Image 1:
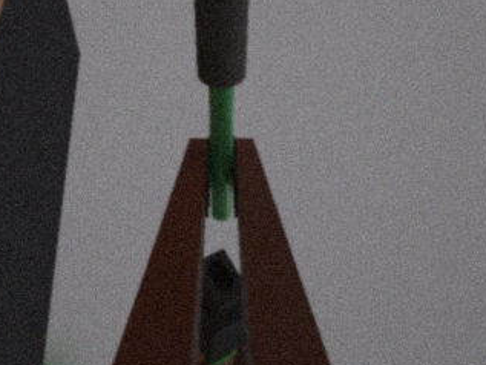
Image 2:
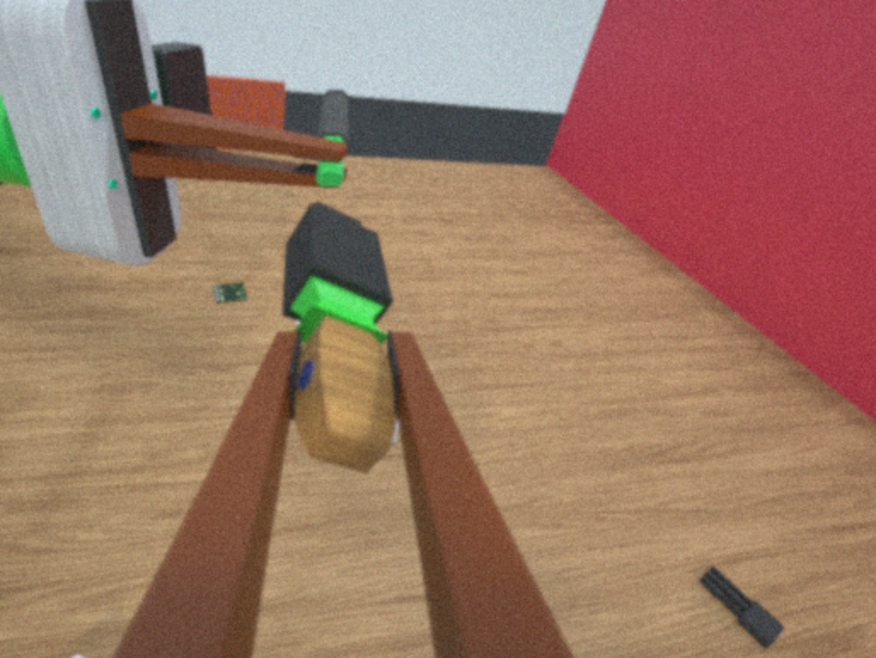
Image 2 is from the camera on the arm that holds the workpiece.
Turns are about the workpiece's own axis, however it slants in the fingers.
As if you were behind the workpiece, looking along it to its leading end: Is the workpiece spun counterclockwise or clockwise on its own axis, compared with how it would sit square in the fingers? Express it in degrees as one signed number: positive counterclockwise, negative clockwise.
-30
